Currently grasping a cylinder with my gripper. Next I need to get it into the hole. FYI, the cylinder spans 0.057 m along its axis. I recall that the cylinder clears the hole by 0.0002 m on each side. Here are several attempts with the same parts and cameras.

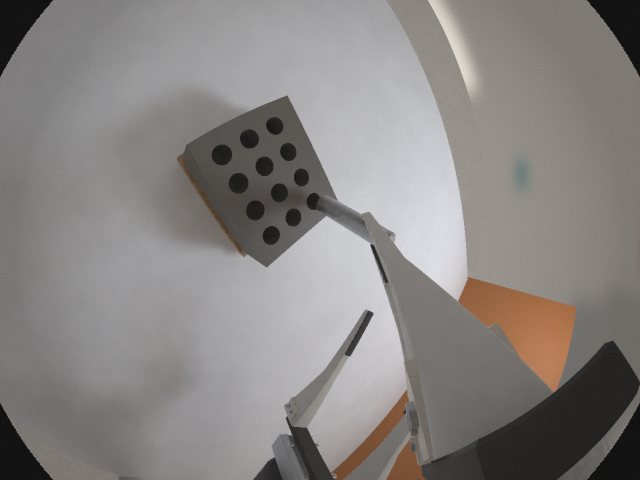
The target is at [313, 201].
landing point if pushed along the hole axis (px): [312, 202]
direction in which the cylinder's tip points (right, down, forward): [-0.70, -0.49, 0.52]

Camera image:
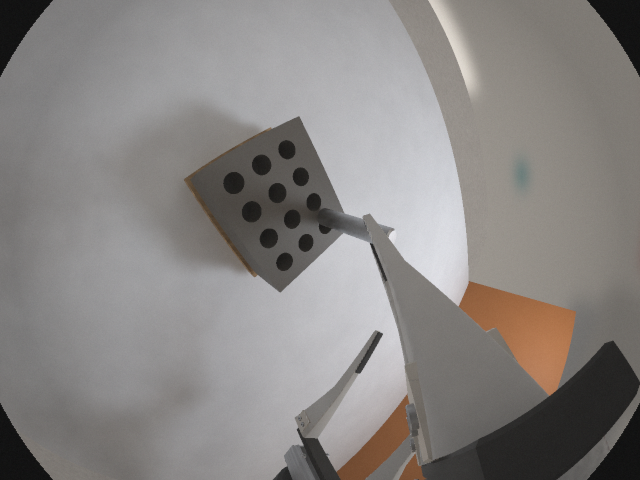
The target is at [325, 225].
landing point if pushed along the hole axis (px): [321, 216]
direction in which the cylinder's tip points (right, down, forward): [-0.69, -0.30, 0.67]

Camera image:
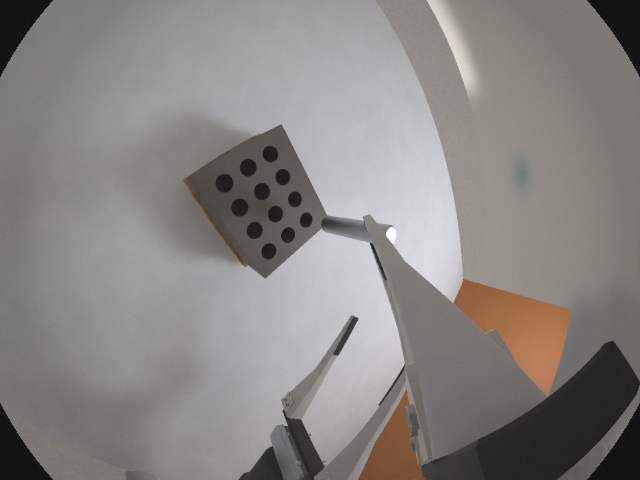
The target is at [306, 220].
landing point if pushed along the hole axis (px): [306, 220]
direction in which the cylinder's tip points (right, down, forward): [-0.61, -0.17, 0.77]

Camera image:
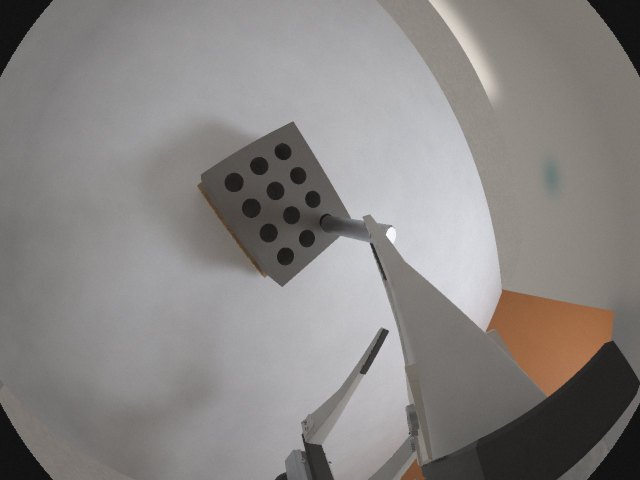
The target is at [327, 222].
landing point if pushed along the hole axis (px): [324, 223]
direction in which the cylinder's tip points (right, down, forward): [-0.61, -0.17, 0.77]

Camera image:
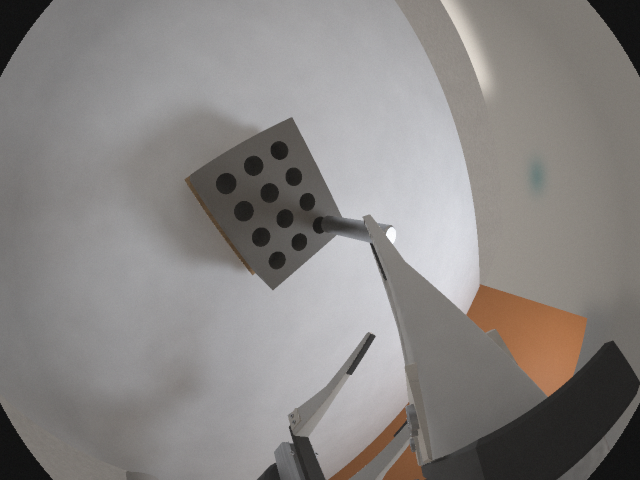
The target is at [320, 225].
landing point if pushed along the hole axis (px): [324, 223]
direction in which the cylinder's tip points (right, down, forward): [-0.61, -0.17, 0.77]

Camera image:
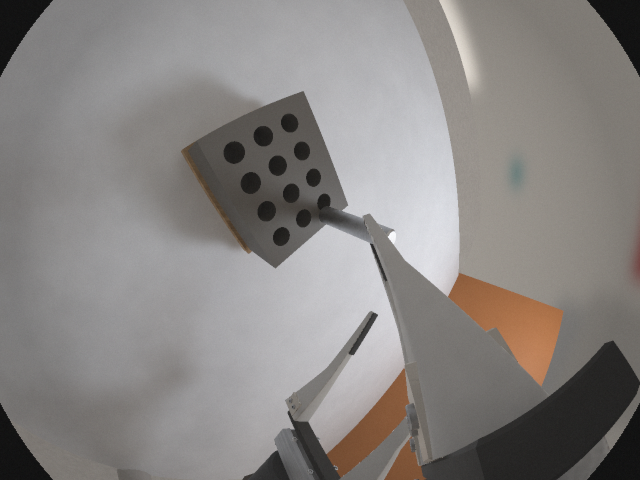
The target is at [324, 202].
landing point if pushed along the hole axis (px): [321, 213]
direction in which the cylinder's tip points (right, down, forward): [-0.65, -0.33, 0.68]

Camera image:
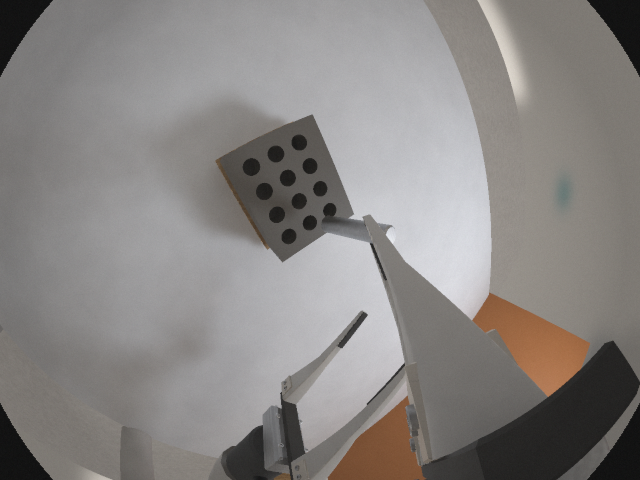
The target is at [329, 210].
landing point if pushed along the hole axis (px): [314, 218]
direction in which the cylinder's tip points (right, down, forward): [-0.61, -0.17, 0.77]

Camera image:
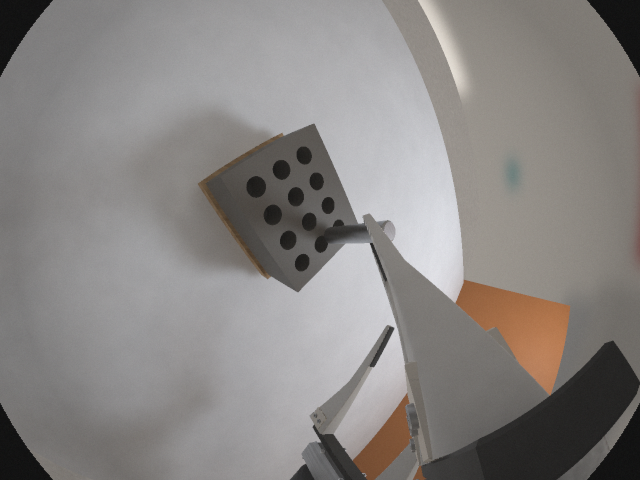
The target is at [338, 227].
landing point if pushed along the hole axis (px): [328, 235]
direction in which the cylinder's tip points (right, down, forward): [-0.55, 0.03, 0.83]
